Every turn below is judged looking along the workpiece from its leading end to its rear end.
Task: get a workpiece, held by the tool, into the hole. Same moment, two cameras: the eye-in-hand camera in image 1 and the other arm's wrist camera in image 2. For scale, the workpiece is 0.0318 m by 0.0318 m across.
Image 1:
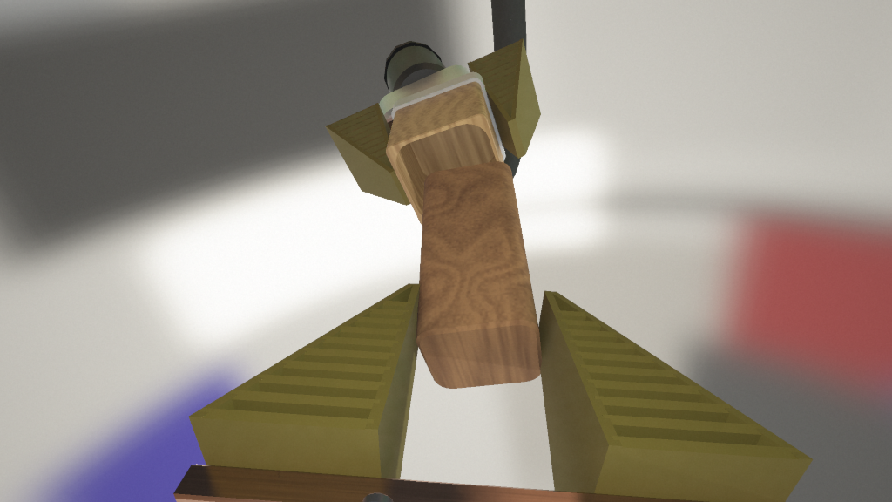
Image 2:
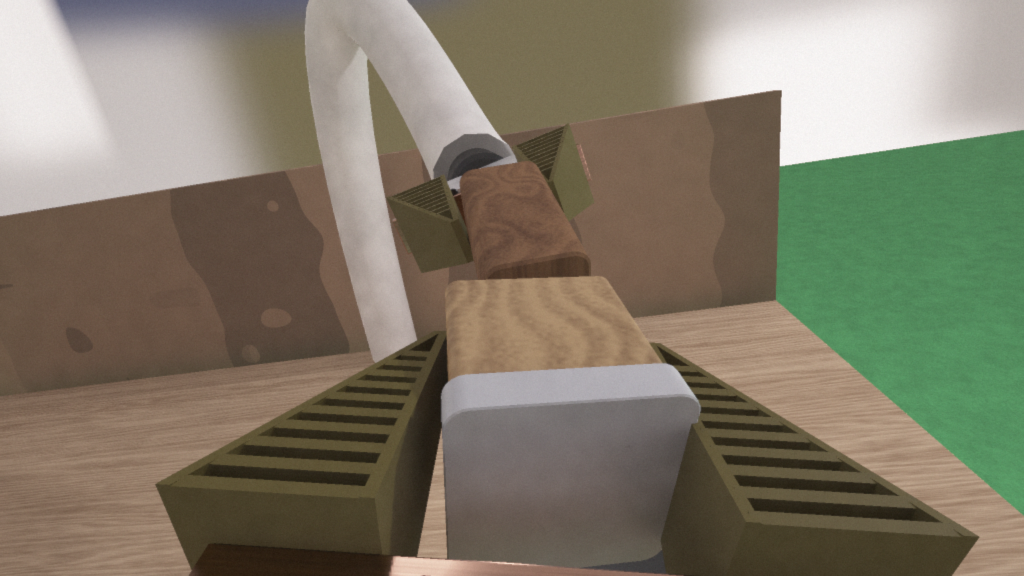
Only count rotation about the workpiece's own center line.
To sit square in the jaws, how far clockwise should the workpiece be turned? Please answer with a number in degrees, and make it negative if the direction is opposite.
-12
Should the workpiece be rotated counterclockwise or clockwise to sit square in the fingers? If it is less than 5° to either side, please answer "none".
Counterclockwise
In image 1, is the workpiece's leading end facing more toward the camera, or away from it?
Away
